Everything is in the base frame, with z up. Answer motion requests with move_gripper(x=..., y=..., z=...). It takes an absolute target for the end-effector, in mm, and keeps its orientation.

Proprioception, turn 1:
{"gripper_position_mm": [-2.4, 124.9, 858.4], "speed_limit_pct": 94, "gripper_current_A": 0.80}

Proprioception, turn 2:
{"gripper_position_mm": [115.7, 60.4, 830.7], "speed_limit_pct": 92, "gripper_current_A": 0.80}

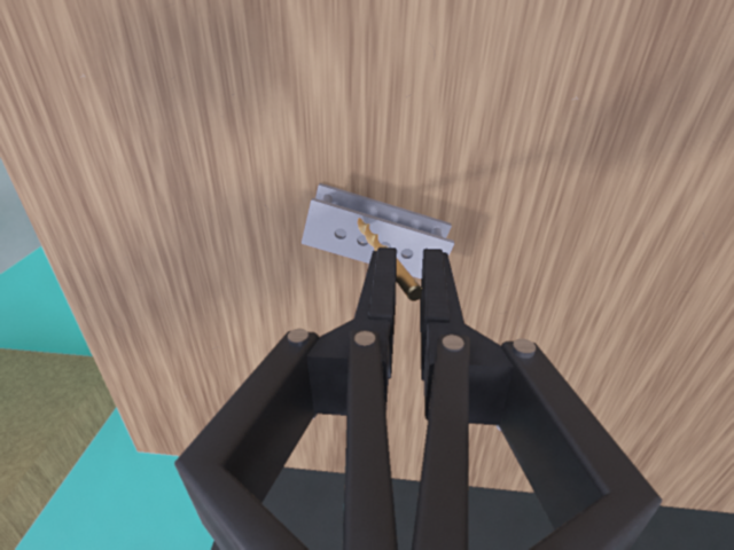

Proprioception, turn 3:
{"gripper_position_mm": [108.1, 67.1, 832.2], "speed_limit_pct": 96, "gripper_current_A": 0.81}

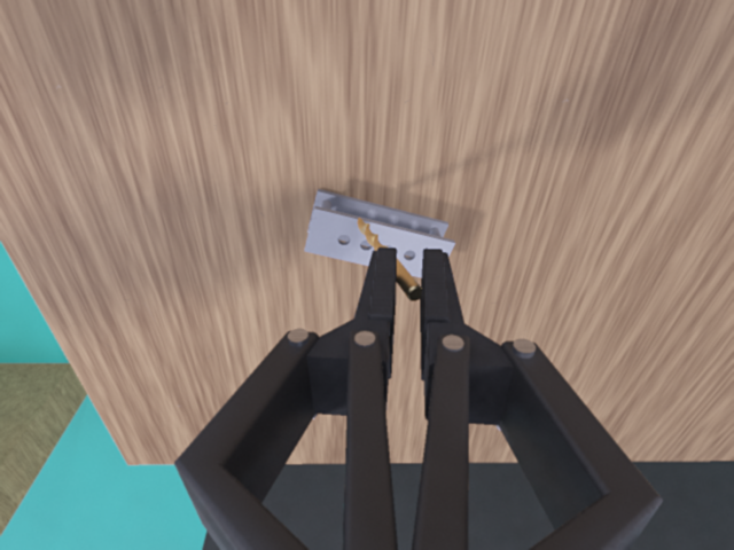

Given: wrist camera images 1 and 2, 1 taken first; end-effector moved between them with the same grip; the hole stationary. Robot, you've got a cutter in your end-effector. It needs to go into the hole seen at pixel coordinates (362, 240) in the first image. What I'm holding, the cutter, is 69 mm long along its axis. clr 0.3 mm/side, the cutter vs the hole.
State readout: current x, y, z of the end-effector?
[108.1, 67.1, 832.2]
